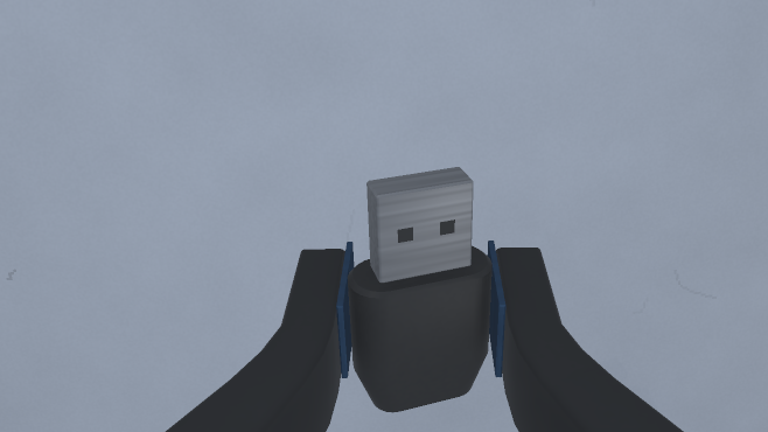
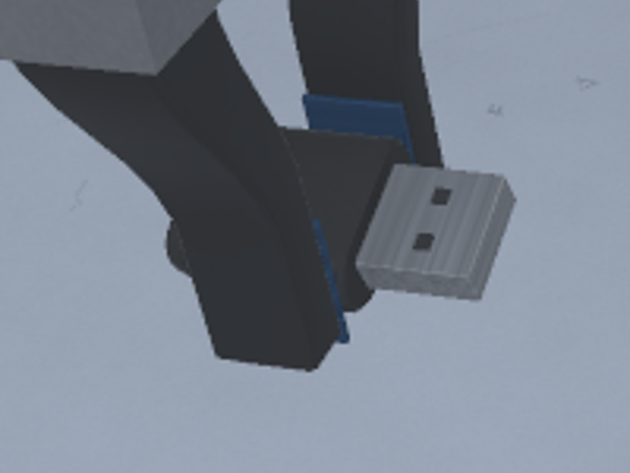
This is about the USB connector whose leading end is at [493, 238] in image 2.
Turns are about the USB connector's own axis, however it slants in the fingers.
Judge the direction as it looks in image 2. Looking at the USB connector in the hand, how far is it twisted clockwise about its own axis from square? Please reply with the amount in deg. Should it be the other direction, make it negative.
-19
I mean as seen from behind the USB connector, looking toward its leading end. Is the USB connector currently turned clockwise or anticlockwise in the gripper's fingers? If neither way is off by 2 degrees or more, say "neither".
clockwise
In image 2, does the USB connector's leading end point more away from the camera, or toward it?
toward
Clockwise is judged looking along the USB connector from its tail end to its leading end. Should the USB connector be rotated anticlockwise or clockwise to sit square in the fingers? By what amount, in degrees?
19 degrees anticlockwise
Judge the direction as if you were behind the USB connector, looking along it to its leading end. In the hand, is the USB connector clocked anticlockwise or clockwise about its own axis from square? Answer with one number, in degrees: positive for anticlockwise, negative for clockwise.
-19
